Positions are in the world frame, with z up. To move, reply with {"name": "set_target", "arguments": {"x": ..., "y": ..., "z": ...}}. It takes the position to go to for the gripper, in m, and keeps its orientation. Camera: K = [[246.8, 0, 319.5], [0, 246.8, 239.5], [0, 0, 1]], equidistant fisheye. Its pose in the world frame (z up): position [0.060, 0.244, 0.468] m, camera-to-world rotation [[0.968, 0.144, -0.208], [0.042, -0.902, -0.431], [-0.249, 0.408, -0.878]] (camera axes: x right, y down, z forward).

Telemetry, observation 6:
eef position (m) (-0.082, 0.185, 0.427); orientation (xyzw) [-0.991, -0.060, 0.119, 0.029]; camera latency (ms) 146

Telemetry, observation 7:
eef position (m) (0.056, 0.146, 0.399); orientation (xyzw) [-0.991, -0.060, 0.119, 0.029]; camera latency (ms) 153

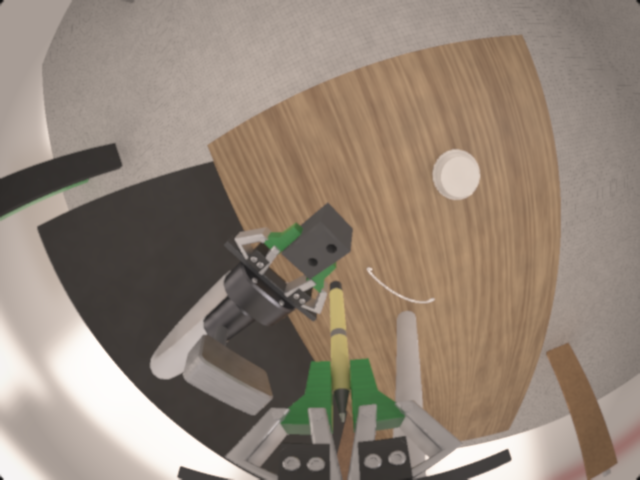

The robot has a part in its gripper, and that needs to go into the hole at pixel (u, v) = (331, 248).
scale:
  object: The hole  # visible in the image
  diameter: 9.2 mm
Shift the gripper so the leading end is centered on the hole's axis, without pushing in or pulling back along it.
{"name": "set_target", "arguments": {"x": 0.048, "y": 0.146, "z": 0.400}}
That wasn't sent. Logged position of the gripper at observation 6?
(-0.082, 0.185, 0.427)
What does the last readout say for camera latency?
153 ms
